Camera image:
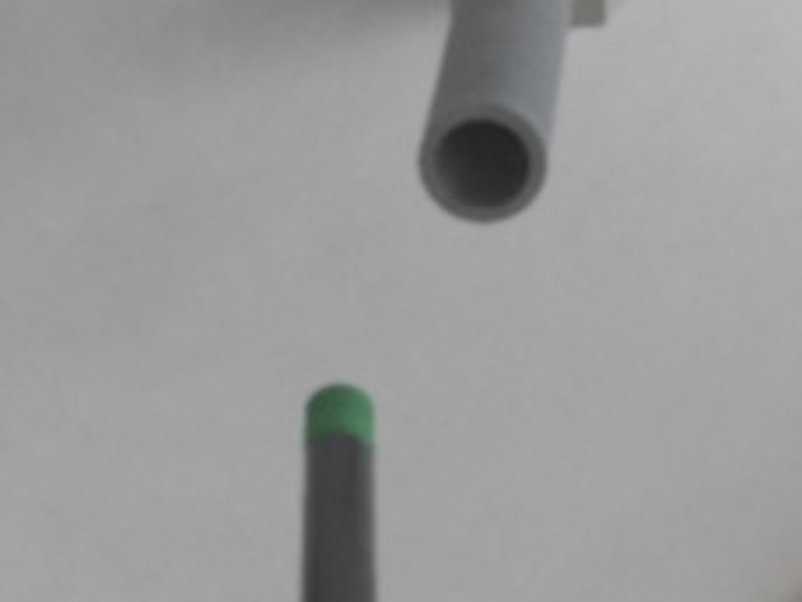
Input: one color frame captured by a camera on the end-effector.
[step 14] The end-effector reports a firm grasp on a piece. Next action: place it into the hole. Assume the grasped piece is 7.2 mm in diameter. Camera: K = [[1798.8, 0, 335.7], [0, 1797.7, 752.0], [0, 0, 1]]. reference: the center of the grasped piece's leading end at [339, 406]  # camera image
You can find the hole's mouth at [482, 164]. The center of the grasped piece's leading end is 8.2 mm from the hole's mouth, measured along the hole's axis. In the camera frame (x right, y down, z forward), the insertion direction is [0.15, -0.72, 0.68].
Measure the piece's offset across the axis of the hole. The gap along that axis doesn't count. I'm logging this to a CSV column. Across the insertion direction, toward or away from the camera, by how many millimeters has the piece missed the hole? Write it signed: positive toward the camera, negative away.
-25
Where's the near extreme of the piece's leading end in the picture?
[343, 386]
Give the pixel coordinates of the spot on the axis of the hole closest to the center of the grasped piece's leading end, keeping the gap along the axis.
[473, 209]
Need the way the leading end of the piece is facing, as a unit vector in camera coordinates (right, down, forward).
[0.00, -0.73, 0.68]
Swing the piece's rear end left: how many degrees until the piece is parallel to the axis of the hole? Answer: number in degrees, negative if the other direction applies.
+9
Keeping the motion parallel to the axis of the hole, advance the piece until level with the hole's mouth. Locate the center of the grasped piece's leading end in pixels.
[351, 360]
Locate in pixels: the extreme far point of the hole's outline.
[471, 207]
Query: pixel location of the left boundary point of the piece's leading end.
[314, 403]
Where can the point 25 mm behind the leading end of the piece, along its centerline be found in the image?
[338, 570]
